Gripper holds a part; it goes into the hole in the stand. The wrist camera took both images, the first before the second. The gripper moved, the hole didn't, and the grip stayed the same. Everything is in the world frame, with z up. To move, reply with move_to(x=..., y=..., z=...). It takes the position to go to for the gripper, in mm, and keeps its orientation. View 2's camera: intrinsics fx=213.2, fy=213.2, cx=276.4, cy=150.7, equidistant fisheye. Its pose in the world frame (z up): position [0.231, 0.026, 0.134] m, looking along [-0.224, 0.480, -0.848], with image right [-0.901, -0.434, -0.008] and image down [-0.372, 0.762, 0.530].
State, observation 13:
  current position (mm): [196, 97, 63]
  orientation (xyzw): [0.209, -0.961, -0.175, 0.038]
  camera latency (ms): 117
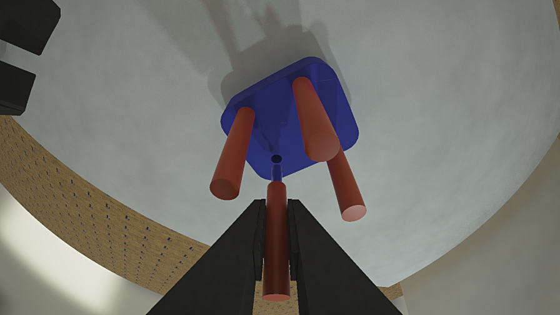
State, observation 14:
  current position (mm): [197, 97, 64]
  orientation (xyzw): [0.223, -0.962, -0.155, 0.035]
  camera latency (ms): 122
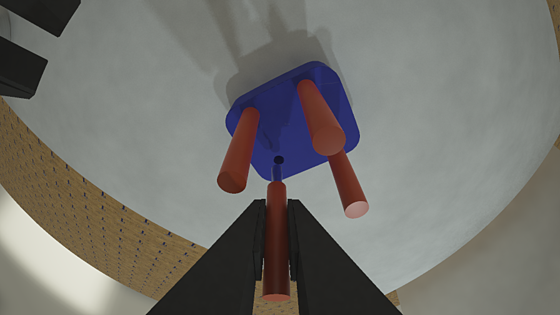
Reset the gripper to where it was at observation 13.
move_to(x=196, y=97, z=63)
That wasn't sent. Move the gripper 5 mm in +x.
move_to(x=202, y=97, z=64)
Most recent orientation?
[0.223, -0.962, -0.155, 0.035]
